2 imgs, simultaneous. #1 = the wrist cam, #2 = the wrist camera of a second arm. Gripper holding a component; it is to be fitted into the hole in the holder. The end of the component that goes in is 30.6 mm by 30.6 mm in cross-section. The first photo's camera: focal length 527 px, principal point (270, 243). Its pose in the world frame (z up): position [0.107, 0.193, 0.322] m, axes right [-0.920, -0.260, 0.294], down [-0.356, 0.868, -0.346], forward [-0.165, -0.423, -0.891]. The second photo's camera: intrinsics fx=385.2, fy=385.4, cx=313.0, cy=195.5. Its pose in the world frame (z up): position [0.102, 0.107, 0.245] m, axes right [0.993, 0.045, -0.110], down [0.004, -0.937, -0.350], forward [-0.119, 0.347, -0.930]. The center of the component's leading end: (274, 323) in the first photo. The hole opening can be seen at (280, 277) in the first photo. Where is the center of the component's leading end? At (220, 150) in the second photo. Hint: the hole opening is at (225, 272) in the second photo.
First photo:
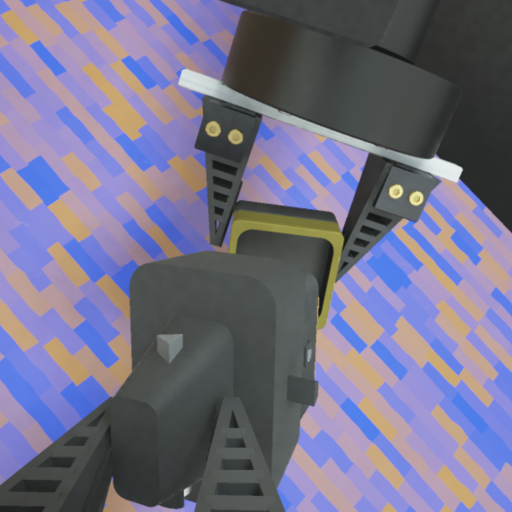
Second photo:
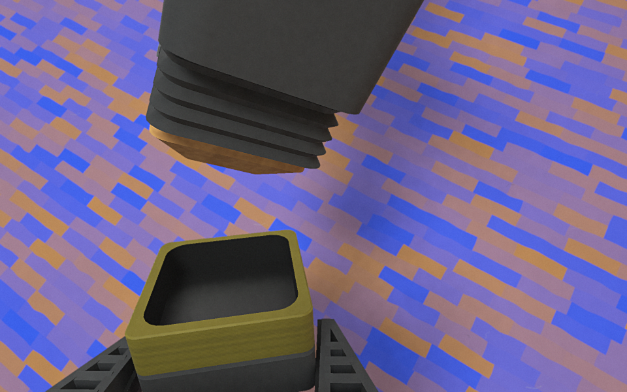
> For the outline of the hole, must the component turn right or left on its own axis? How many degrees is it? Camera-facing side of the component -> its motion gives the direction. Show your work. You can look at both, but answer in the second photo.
Across its tip, its midline runs from (182, 140) to (255, 158)
Matched to the hole, that would run from (182, 138) to (256, 160)
So it's rolled about 8° right
Final answer: left, 8°
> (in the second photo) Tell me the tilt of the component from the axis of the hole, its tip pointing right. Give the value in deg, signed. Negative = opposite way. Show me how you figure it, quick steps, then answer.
Tip at (220, 150)
20 mm back along its center line: (247, 64)
If it were straight, that would be at (206, 56)
The difference has a component of 38.2 px right
At about 4.96 px/mm, that's 38.2 / 4.96 = 7.7 mm
Its tail end leans asin(7.7 / 20) = 23° that way, so its tip points left
Final answer: -23
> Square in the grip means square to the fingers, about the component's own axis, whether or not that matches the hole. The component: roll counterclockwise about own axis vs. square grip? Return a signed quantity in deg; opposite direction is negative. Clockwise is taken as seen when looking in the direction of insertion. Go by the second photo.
-3
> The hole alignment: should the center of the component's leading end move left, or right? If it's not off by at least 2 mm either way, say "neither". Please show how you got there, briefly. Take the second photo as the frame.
Tip at (220, 150), hole at (225, 272)
Gap along the axis ≈ 32.5 mm
Pushed straight in, it lands at (237, 270)
Its miss has a component of 12.1 px right
Scale that way ≈ 3.97 px/mm
Offset = 12.1 / 3.97 = 3.0 mm
Final answer: left
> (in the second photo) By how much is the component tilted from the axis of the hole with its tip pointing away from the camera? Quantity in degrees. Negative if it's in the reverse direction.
10
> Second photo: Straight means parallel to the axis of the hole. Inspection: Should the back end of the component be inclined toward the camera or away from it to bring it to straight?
The back end should be inclined 10° away from the camera.
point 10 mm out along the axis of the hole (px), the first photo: (281, 290)
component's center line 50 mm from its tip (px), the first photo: (192, 398)
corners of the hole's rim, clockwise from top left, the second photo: (169, 246), (287, 233), (300, 307), (137, 329)
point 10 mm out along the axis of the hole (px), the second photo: (220, 238)
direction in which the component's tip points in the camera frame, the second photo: [-0.38, 0.83, 0.41]
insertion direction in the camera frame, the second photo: [0.04, 0.92, 0.40]
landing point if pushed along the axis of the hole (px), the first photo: (272, 276)
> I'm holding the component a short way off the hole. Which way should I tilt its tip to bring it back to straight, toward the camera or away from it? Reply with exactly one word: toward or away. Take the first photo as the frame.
toward
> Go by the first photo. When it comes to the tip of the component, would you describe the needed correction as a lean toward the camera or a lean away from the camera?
Toward
